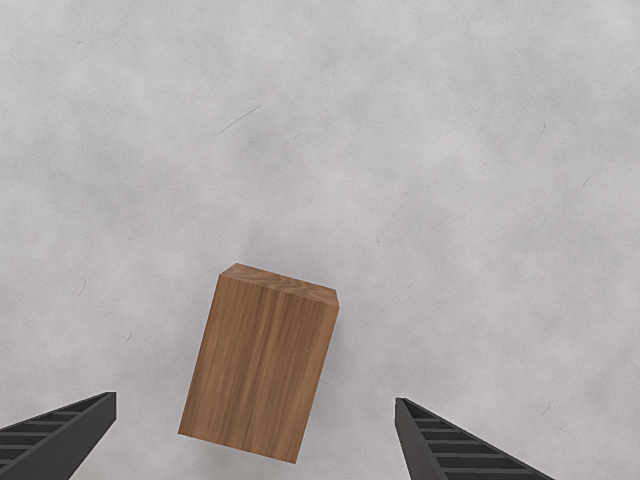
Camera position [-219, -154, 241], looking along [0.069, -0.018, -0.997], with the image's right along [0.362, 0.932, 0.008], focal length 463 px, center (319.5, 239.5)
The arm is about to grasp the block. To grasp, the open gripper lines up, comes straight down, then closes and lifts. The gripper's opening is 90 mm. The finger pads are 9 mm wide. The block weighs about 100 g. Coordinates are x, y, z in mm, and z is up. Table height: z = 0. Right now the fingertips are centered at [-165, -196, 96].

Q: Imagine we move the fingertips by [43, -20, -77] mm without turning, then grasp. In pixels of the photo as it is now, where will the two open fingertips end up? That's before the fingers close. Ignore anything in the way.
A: [179, 431] and [361, 435]

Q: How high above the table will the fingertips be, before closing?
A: 19 mm

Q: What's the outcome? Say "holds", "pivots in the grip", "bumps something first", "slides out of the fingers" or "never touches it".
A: slides out of the fingers

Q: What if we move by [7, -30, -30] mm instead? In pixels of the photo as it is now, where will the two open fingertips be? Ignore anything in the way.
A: [86, 416] and [317, 420]

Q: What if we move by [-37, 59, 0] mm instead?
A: [243, 230] and [528, 237]

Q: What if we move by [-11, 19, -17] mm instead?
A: [173, 338] and [425, 344]

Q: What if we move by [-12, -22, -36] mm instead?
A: [93, 358] and [318, 363]

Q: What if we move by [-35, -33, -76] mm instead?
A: [92, 297] and [279, 301]

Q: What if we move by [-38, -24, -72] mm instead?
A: [103, 285] and [293, 289]
